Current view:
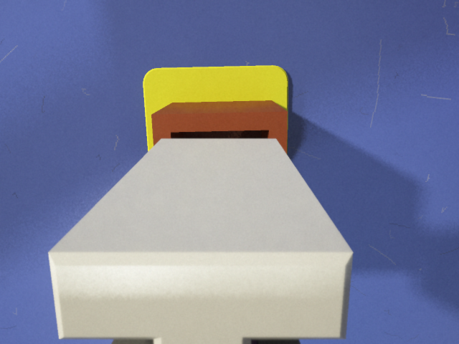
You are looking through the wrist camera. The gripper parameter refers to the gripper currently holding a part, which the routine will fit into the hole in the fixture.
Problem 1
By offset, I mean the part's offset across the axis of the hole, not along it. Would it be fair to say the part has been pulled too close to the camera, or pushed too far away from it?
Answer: pulled
